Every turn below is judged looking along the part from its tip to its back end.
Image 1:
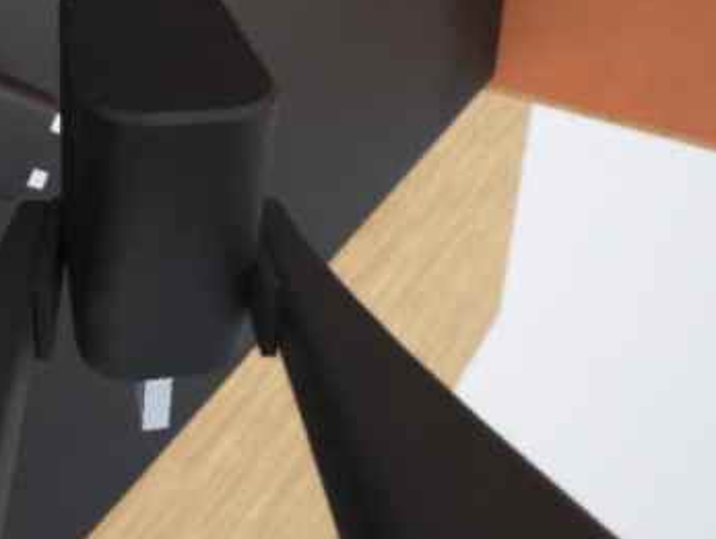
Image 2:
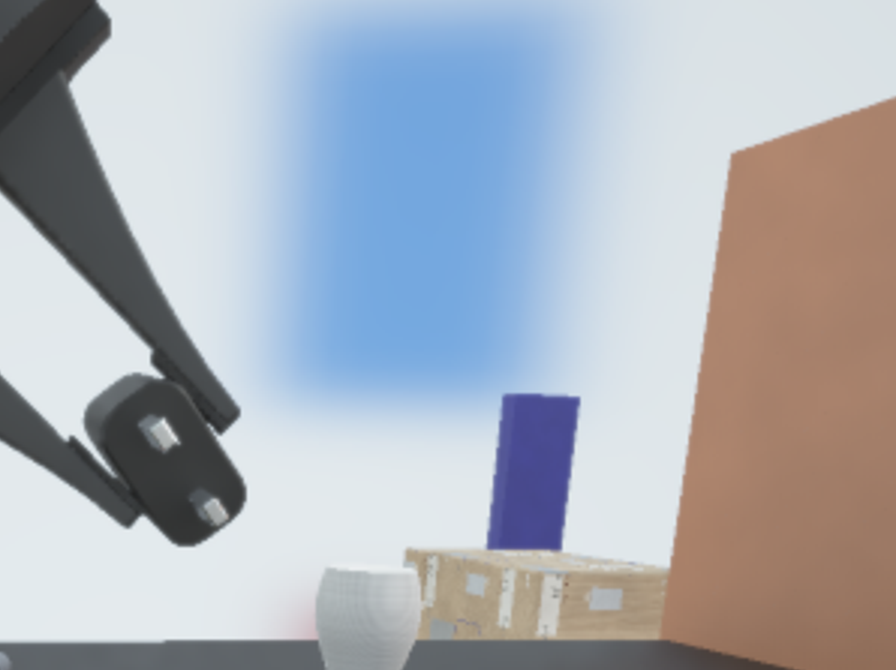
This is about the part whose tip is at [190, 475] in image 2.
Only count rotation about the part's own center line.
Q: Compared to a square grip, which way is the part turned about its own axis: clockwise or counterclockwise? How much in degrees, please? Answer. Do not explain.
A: clockwise, 8 degrees
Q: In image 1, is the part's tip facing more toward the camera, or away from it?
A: away
